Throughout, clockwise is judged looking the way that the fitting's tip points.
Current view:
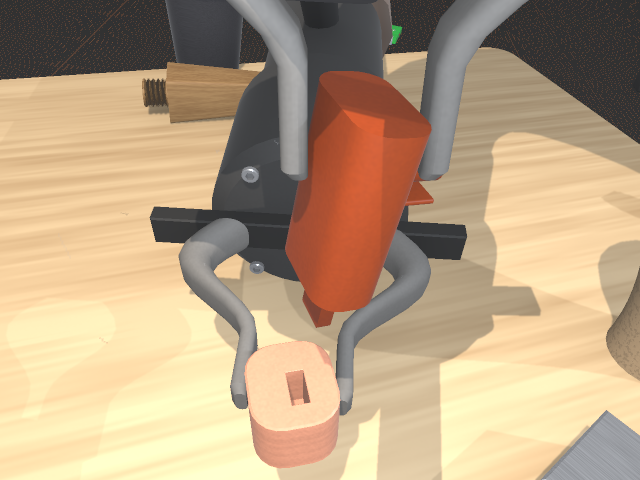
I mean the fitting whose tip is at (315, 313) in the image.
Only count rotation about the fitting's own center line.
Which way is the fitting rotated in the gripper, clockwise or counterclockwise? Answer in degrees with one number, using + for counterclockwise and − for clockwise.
+22
